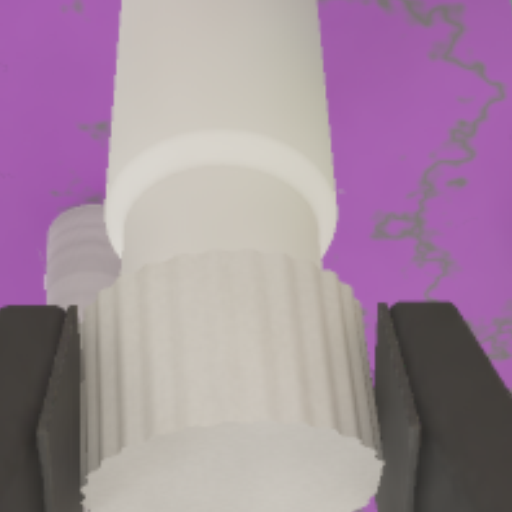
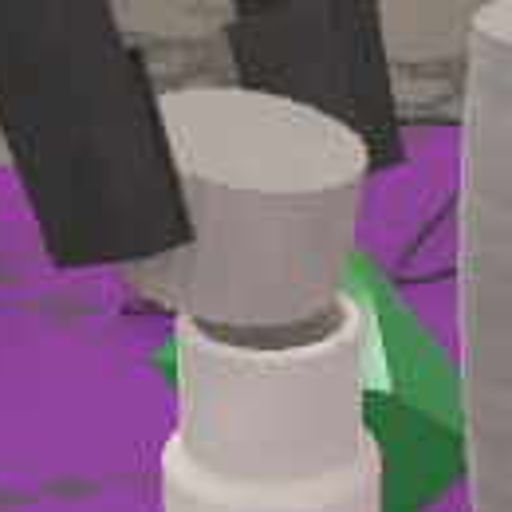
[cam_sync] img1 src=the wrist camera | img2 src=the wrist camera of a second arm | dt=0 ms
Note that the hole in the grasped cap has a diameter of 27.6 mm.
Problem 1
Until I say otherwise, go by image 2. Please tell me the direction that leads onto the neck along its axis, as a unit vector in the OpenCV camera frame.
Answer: [0.03, 0.93, 0.36]
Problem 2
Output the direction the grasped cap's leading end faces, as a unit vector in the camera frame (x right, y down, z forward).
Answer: [-0.13, 0.89, 0.44]
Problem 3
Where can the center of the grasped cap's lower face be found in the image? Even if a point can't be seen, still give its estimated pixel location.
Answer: (227, 265)
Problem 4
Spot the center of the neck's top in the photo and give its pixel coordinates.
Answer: (269, 315)
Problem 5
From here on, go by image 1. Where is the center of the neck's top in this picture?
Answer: (222, 345)
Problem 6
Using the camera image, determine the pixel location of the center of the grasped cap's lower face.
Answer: (221, 331)
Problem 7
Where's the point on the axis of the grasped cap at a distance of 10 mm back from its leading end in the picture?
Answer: (227, 408)
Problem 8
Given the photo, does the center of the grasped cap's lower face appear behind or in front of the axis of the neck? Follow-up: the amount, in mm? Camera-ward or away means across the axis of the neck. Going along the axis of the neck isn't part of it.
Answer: 8.2 mm in front
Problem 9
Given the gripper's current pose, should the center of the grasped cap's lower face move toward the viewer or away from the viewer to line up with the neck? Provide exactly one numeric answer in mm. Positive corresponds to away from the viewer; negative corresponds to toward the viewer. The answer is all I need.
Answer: +8.2
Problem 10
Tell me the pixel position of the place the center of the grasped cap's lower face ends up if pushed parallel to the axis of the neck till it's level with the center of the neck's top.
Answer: (221, 299)
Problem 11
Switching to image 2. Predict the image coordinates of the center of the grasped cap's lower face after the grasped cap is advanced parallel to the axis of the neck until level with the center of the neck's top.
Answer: (228, 297)
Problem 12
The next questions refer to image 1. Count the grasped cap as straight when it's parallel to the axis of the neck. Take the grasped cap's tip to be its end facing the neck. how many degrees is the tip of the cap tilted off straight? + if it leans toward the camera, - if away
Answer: +10°
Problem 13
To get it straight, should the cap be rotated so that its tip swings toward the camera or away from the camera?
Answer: Away from the camera
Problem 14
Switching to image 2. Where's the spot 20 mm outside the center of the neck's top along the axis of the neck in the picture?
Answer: (267, 178)
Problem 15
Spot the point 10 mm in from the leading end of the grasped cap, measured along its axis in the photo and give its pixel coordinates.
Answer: (238, 201)
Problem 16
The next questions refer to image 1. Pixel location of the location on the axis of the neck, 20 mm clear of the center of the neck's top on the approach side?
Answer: (223, 481)
